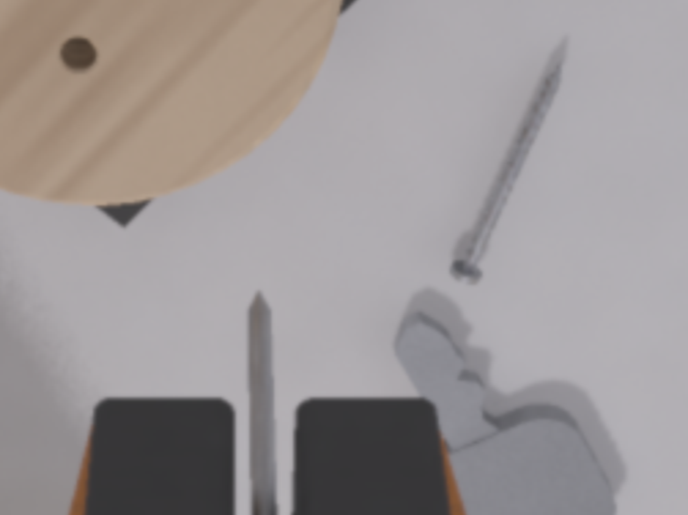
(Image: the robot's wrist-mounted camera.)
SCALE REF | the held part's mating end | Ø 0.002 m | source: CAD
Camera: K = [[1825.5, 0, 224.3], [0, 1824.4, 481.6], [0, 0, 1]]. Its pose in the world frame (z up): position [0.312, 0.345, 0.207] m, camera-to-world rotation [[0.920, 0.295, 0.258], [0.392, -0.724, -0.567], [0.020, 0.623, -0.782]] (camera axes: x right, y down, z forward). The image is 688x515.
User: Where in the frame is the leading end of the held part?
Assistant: (258, 291)
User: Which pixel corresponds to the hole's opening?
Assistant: (78, 54)
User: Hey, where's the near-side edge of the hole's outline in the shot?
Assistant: (78, 38)
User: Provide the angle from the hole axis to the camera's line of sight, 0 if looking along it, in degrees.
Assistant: 25.6
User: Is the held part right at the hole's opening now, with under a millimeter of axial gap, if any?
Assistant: no
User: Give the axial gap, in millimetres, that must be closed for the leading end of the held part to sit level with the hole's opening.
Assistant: 43.8 mm
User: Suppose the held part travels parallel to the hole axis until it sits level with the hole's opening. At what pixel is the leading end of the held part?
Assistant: (244, 58)
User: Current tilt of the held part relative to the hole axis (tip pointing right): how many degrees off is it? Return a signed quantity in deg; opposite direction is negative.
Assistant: 1.0
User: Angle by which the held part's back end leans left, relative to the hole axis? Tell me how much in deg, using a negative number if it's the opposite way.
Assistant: 1.0
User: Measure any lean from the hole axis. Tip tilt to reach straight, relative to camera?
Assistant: 3.0° away from the camera.
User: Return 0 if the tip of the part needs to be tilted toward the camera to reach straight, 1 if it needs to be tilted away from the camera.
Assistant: 1
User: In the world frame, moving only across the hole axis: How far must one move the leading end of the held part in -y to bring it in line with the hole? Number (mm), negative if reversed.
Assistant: 6.1
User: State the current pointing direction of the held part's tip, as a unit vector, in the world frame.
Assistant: [0.00, 0.05, -1.00]
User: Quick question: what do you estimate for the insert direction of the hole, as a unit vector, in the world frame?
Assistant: [0.00, 0.00, -1.00]
